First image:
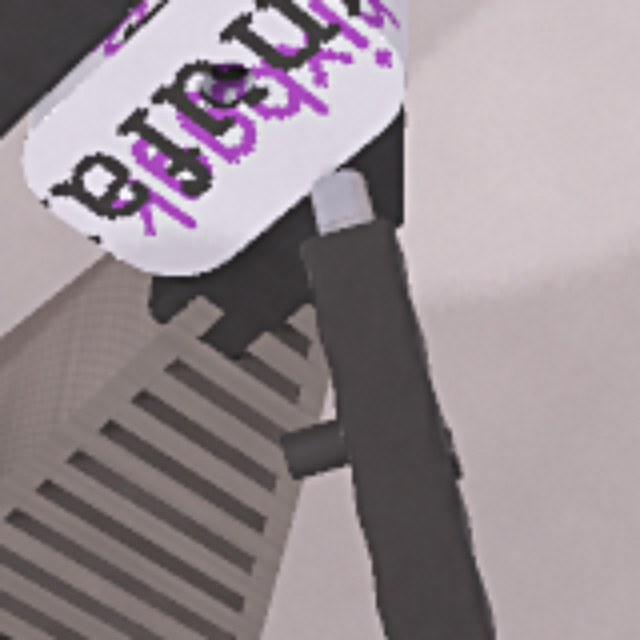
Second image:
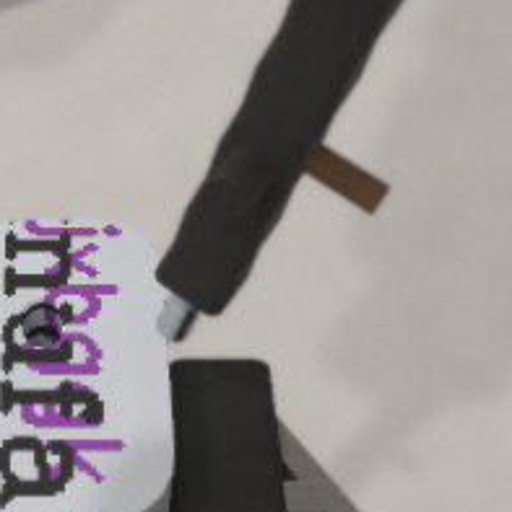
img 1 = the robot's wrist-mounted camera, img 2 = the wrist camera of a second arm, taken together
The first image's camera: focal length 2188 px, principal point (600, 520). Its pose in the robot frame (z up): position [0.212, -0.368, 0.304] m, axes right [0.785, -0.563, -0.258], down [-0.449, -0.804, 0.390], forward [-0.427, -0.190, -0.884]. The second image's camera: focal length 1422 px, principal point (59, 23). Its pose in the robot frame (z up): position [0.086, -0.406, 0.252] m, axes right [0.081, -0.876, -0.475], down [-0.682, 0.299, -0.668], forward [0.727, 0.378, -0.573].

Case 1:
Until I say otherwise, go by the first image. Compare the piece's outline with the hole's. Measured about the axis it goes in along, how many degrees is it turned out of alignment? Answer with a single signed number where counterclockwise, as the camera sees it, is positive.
-33 degrees
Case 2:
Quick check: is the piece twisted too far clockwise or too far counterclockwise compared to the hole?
clockwise
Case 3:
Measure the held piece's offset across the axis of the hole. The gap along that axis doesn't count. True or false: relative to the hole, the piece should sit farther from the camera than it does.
False
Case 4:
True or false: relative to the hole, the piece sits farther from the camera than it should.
True
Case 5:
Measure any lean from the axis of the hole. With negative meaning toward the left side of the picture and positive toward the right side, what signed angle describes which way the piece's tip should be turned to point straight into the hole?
+13°
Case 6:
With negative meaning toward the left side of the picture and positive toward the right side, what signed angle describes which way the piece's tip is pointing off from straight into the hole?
-13°
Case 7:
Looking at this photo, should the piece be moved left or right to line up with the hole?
It should be moved left.
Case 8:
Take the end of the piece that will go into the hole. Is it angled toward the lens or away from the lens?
Toward the lens
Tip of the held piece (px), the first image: (337, 185)
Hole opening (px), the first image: (227, 88)
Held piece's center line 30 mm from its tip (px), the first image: (424, 562)
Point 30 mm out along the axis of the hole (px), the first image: (185, 417)
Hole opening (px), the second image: (42, 322)
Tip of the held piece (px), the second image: (175, 323)
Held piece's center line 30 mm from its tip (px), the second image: (330, 32)
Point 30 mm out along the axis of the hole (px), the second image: (38, 29)
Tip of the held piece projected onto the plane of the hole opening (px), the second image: (175, 328)
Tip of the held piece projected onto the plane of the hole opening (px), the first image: (337, 180)
